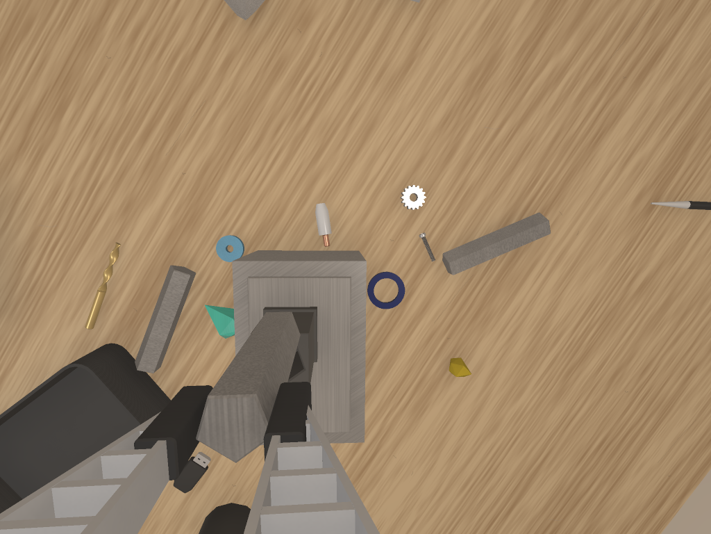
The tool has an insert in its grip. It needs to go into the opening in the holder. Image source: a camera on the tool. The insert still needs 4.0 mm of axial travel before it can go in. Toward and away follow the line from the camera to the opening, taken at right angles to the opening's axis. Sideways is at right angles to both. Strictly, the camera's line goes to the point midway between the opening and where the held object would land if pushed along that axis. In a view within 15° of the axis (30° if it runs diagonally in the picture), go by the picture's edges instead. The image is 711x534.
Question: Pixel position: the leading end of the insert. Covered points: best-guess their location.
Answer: (279, 328)
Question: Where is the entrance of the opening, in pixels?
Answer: (280, 362)
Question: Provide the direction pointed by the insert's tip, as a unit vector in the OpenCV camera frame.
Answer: [-0.06, -0.13, 0.99]
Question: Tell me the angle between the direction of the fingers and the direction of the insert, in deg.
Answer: 0 degrees
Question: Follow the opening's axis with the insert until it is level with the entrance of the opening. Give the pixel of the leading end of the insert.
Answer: (280, 326)
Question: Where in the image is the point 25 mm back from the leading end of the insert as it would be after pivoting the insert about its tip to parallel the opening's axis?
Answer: (272, 343)
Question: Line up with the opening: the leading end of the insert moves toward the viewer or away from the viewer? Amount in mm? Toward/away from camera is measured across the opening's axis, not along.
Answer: away, 19.3 mm
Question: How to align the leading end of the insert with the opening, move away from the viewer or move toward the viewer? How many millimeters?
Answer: away, 19.3 mm
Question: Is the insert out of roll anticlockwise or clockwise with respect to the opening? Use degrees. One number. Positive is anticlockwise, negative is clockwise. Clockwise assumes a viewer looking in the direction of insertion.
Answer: 1
